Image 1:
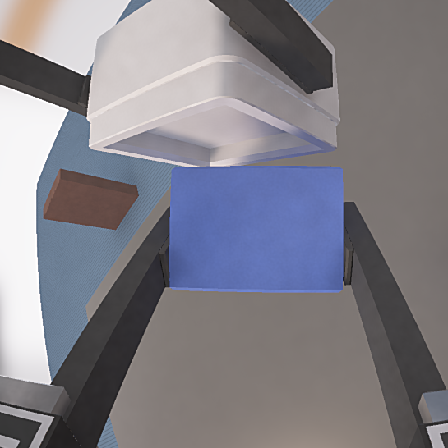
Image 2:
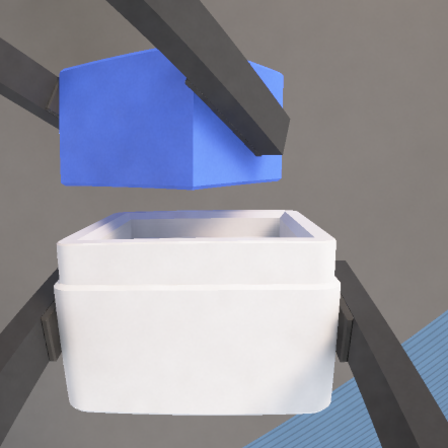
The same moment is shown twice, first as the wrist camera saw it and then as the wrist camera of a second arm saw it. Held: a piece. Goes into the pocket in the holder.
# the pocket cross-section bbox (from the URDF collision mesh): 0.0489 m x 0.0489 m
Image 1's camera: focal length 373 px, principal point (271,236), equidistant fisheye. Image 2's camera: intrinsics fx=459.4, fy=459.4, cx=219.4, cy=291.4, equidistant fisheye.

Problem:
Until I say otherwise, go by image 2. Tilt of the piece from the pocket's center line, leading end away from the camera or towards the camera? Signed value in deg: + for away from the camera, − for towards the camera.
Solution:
+1
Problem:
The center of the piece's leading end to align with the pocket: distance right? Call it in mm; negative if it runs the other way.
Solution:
+7.2
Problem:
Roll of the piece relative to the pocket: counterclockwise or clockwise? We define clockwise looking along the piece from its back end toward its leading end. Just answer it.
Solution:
Clockwise
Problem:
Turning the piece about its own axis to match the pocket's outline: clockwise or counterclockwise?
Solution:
Counterclockwise
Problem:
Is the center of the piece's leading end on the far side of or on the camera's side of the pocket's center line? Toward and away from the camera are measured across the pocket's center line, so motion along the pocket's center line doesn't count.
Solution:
Far side
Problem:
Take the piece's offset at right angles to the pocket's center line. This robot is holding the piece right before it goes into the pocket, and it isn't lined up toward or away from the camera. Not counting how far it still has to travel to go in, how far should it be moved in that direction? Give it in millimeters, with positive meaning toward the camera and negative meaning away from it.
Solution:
+14.4 mm
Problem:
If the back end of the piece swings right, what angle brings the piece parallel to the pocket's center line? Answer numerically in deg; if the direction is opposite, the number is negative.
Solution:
-1
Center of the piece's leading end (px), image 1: (260,180)
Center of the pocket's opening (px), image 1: (215,145)
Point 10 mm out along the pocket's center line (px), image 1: (215,175)
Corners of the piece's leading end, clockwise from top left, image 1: (175,167), (338,166), (321,190), (207,190)
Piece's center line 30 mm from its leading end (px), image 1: (259,268)
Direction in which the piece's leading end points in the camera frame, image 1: [0.01, -1.00, 0.02]
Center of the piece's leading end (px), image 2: (174,181)
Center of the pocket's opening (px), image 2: (200,221)
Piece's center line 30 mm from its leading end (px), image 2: (174,82)
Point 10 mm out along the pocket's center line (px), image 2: (199,185)
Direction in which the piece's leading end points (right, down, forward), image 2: [-0.01, 0.95, 0.30]
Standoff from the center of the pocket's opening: 10.6 mm
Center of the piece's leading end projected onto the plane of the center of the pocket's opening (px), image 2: (175,216)
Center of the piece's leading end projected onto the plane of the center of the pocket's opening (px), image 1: (260,149)
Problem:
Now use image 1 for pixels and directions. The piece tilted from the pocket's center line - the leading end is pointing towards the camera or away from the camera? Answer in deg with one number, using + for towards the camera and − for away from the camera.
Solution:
0
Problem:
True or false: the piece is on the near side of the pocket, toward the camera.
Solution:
False
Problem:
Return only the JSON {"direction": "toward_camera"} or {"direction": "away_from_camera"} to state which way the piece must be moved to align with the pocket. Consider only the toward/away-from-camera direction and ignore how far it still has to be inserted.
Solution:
{"direction": "toward_camera"}
